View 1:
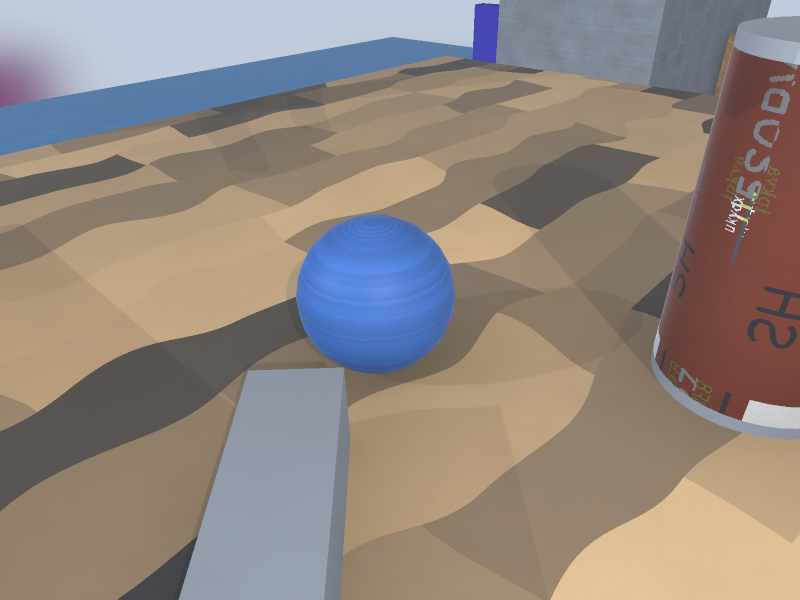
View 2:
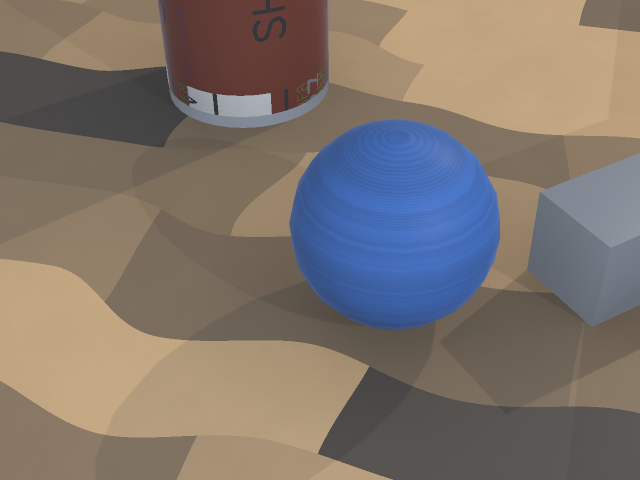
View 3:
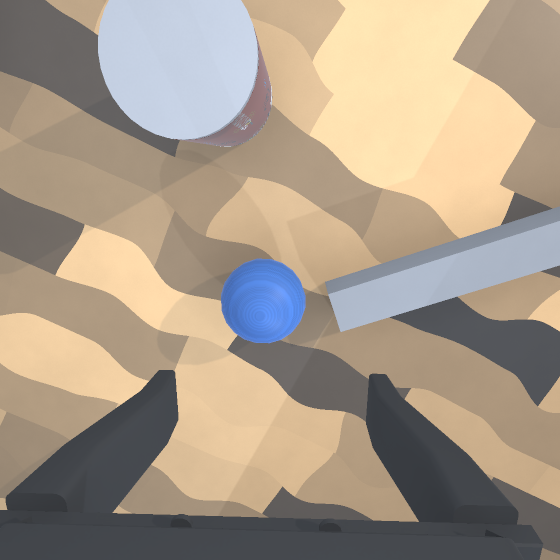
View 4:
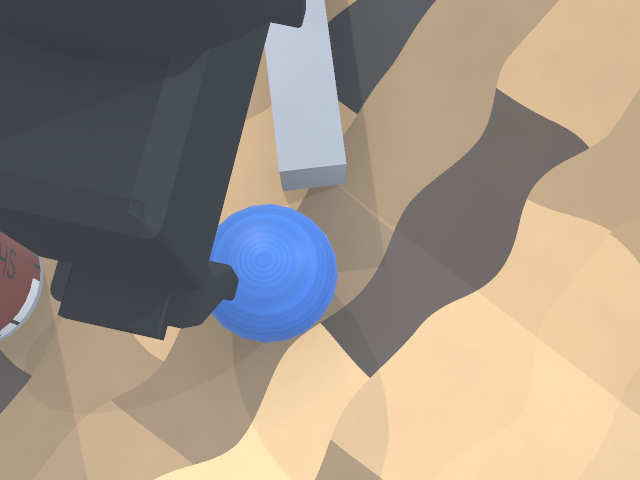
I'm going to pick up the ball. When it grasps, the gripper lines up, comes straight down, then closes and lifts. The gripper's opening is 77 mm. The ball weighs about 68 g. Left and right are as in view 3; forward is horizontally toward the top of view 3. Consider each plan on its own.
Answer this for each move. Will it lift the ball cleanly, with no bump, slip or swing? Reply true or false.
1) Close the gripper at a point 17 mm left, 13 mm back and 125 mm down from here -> true
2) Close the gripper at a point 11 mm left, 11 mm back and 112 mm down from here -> false
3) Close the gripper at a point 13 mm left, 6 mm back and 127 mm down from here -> true
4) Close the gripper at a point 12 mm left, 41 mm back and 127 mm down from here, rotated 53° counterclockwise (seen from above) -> false
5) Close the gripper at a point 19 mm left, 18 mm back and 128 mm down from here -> true
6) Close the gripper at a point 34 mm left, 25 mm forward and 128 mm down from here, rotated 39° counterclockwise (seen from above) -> false
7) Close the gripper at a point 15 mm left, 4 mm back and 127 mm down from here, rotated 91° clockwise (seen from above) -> true
